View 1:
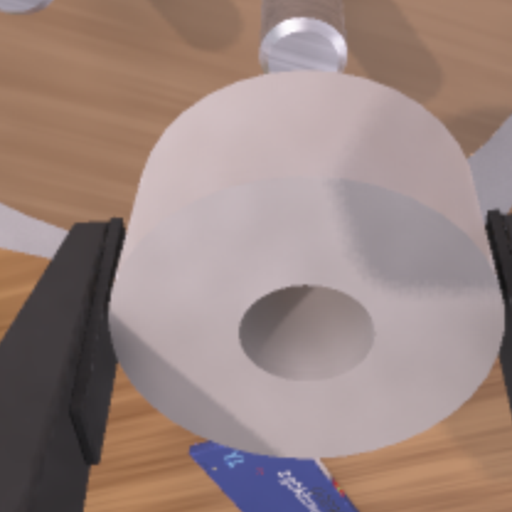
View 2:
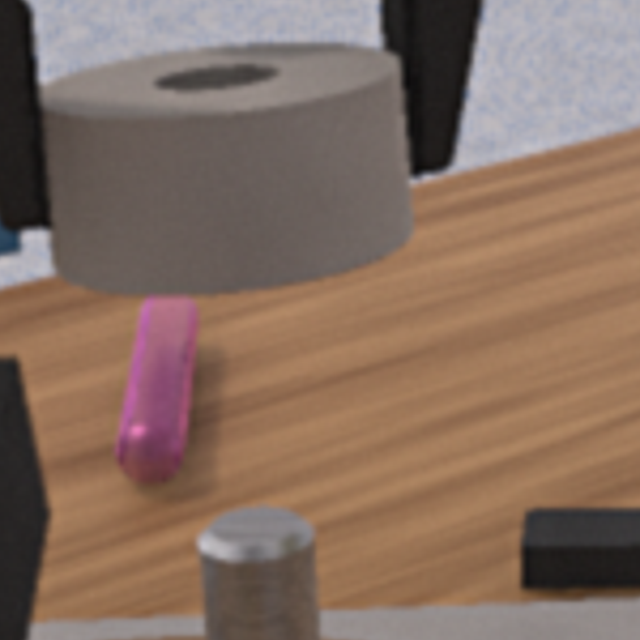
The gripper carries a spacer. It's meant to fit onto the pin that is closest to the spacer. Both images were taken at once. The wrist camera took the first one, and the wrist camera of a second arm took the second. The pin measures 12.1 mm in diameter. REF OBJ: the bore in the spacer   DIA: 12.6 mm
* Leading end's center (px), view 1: [307, 215]
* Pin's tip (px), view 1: [303, 61]
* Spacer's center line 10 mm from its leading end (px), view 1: [307, 279]
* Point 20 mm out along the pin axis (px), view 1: [305, 155]
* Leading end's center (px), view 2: [235, 246]
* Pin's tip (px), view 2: [255, 525]
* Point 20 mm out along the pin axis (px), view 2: [242, 346]
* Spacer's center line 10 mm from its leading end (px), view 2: [224, 150]
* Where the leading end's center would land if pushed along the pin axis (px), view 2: [255, 524]
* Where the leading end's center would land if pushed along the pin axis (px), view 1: [303, 60]
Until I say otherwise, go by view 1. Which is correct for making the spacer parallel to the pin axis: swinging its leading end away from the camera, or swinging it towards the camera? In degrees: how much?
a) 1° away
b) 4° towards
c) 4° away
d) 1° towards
b
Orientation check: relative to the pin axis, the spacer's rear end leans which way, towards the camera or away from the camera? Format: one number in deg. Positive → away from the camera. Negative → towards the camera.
-4
